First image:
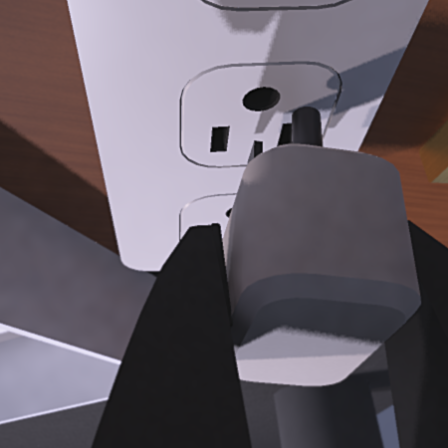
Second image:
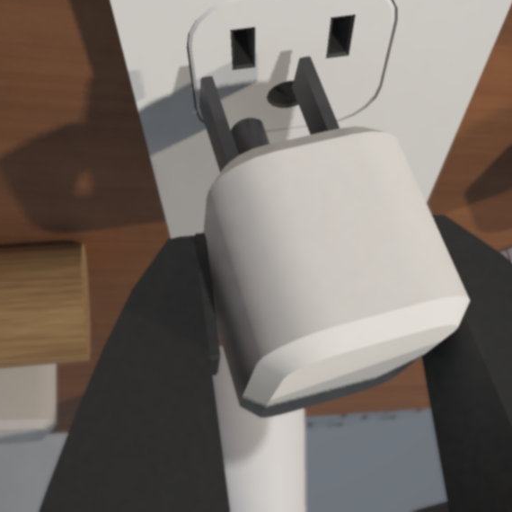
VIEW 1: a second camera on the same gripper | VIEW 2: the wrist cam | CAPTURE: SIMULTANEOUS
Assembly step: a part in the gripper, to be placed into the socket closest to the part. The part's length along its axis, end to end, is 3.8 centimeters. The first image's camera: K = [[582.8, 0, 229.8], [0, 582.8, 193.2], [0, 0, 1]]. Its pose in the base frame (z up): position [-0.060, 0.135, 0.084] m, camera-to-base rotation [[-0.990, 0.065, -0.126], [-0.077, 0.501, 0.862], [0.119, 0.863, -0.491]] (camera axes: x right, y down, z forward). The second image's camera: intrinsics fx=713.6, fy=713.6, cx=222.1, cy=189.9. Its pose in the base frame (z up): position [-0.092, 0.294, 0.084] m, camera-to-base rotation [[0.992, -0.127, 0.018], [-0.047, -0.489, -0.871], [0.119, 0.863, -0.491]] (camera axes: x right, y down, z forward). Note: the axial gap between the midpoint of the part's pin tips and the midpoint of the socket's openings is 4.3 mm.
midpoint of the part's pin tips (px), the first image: (296, 136)
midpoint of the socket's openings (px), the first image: (257, 120)
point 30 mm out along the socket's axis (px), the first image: (285, 280)
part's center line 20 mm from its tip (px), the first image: (301, 236)
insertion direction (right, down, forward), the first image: [-0.12, -0.86, 0.49]
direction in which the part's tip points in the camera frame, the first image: [0.03, -0.82, 0.57]
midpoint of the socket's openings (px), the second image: (290, 68)
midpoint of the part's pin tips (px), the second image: (249, 101)
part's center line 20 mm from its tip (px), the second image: (296, 235)
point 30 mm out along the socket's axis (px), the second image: (333, 270)
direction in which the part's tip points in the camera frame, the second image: [-0.27, -0.87, 0.41]
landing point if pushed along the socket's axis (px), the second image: (244, 76)
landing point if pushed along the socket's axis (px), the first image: (292, 117)
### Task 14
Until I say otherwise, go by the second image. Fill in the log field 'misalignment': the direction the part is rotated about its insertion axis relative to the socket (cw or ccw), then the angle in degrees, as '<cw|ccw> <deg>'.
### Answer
cw 5
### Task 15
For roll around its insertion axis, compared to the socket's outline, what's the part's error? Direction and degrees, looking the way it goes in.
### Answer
Clockwise 5°
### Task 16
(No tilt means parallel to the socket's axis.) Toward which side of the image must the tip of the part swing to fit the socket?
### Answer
Right
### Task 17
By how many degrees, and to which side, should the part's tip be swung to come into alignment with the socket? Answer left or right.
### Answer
8 degrees, right
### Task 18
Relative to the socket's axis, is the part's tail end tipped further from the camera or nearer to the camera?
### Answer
further
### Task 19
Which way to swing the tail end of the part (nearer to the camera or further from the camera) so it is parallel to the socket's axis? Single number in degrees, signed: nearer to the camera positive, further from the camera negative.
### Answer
+6
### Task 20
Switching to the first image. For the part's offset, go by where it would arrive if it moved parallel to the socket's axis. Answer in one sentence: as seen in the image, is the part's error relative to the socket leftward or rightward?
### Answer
Its error is rightward.
